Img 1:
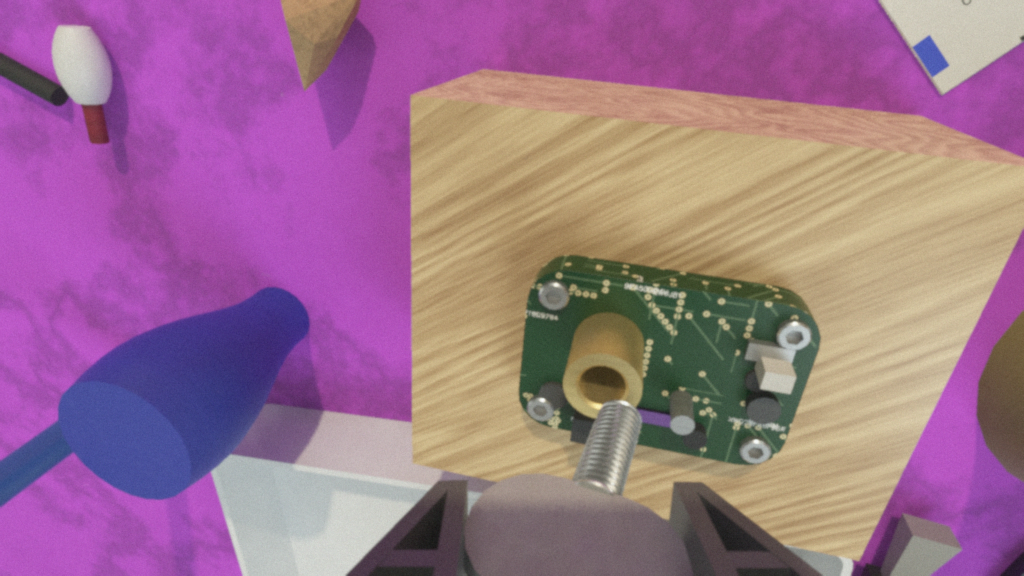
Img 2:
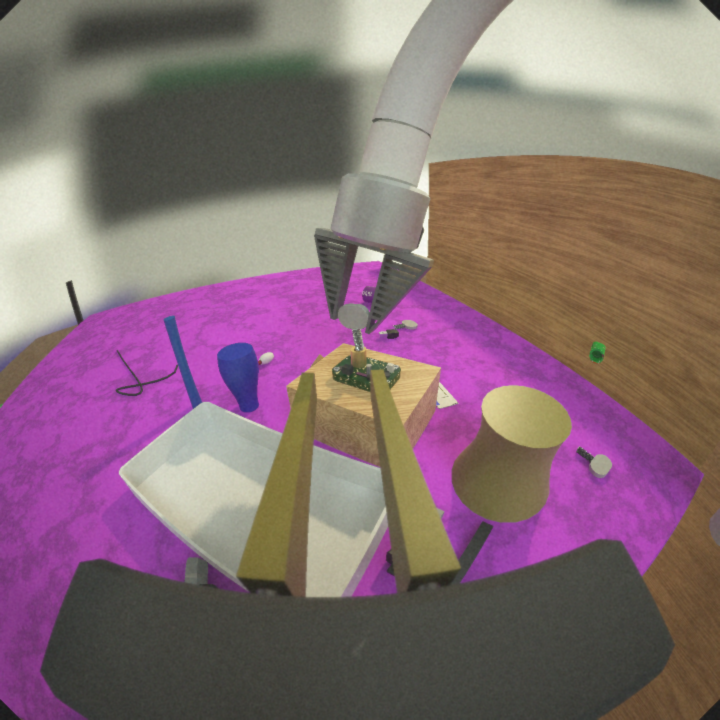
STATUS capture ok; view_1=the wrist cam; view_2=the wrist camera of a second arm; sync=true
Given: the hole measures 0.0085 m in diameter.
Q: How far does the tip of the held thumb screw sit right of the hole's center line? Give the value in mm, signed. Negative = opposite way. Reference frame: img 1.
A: 3.8
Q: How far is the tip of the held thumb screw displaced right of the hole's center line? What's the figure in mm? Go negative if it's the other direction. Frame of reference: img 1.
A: 3.8
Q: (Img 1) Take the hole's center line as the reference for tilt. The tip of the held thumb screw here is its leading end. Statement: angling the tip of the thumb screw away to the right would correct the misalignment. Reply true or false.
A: false
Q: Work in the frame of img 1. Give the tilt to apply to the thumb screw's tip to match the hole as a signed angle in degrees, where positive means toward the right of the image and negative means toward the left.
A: -8°
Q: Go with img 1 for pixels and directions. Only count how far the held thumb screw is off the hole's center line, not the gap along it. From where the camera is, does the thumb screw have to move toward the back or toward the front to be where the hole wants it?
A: front
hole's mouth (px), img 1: (602, 387)
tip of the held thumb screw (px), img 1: (620, 417)
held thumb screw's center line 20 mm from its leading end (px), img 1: (593, 497)
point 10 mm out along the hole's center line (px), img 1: (597, 422)
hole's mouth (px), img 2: (358, 349)
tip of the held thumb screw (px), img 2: (359, 349)
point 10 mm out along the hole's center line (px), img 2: (357, 339)
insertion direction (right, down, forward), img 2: [0.03, 0.87, 0.50]
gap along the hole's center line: 2.5 mm
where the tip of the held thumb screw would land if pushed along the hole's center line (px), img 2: (359, 351)
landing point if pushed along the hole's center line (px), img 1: (620, 408)
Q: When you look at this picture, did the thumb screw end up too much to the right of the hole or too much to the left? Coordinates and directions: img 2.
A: right
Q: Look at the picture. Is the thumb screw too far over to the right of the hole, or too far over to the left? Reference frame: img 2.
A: right
